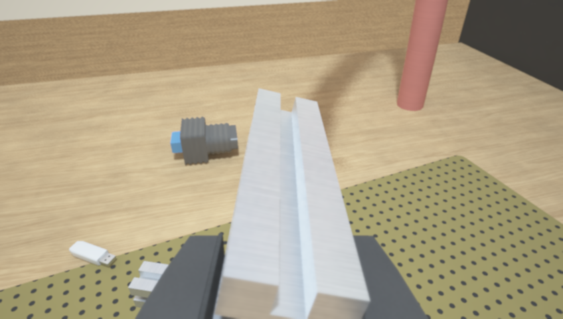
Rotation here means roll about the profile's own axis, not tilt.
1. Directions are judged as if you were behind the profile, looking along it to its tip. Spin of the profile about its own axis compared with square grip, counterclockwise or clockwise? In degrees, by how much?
clockwise, 13°
